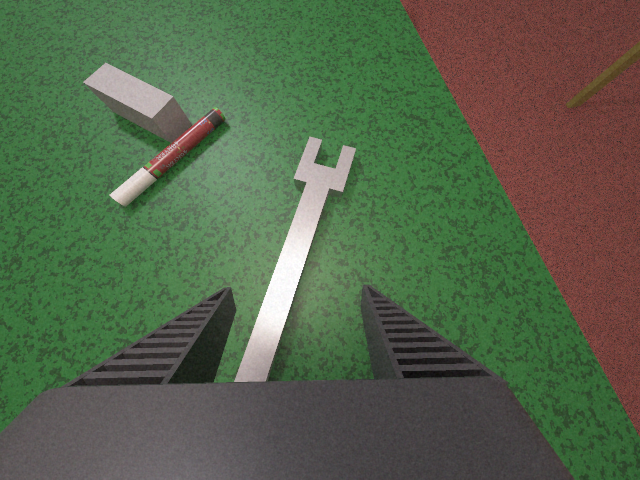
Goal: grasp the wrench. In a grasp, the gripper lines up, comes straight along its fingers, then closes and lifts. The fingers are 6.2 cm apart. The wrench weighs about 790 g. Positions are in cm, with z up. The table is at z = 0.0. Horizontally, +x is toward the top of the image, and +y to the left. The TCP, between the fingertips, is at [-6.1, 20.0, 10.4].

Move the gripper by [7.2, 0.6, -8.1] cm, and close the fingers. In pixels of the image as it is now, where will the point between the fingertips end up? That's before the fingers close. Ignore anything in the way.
[301, 221]

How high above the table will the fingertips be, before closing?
2.3 cm

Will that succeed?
No.

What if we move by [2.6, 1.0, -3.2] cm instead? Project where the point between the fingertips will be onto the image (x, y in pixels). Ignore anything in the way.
[287, 259]

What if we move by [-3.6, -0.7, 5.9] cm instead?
[303, 460]

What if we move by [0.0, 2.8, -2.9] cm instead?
[254, 300]

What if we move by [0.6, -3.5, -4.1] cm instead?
[355, 292]
